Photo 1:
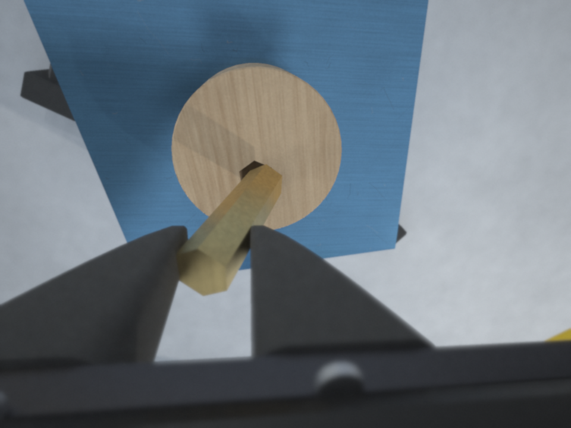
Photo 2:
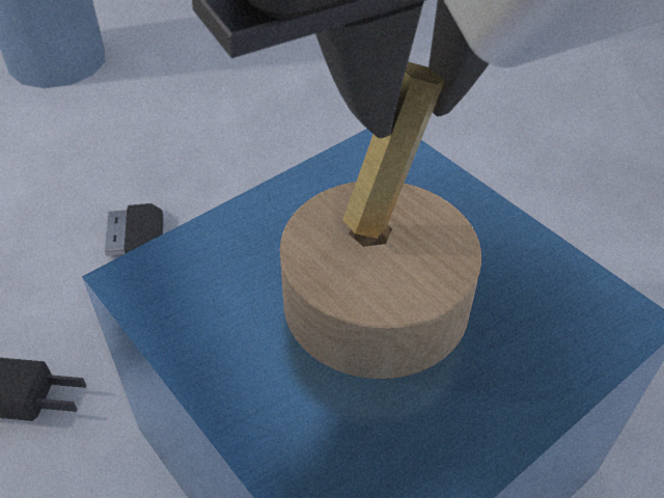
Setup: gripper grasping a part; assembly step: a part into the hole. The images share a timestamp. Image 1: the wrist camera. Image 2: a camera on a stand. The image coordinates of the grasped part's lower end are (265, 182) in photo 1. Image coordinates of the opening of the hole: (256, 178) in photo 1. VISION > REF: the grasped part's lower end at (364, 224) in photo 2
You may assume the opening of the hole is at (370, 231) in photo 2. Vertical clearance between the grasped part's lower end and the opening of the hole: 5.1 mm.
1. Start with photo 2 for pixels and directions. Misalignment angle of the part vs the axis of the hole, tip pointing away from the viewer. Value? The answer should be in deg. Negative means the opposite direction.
-14
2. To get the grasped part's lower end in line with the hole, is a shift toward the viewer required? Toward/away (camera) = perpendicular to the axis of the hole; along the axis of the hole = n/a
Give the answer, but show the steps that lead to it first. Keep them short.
Photo 2: tip at (364, 224), hole at (370, 231)
Photo 1: tip at (265, 182), hole at (256, 178)
Let g be the gap along the axis, d the offset away from photo 2's camera, and s the offset to the right in photo 2
s ≈ -2.1 mm
In photo 2 it looks 1.9 mm out along the axis: 0.7 g + 0.71 d = 1.9
In photo 1 it looks 3.2 mm across the axis (right is positive): -0.67 d - 0.75 s = 3.2
Solving: g = 5.2 mm, d = -2.4 mm
Final answer: No
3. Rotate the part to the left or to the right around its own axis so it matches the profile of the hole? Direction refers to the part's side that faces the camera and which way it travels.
Right
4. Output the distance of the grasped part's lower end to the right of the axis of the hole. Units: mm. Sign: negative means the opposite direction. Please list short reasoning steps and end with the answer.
Tip at (364, 224), hole at (370, 231)
Gap along the axis ≈ 5.1 mm
Pushed straight in, it lands at (363, 236)
Its miss has a component of 6.8 px to the left
Scale that way ≈ 3.16 px/mm
Offset = 6.8 / 3.16 = 2.2 mm
Final answer: -2.2
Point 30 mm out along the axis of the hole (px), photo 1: (260, 217)
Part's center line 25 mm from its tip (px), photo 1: (241, 215)
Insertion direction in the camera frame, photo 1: [-0.11, -0.49, 0.86]
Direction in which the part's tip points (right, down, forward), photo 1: [0.23, -0.49, 0.84]
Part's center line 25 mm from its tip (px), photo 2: (390, 155)
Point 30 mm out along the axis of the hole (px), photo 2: (375, 158)
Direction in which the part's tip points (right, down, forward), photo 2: [-0.28, 0.79, 0.55]
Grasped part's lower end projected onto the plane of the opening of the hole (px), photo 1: (264, 176)
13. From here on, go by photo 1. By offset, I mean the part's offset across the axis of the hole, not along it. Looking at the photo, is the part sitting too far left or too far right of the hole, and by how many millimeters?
Too far right, 3.2 mm
